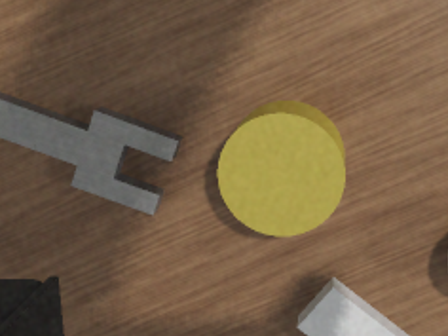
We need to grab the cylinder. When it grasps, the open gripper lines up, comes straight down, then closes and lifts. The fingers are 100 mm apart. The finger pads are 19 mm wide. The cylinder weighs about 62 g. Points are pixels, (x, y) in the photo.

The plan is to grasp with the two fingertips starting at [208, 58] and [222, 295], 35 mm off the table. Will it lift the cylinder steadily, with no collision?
No.
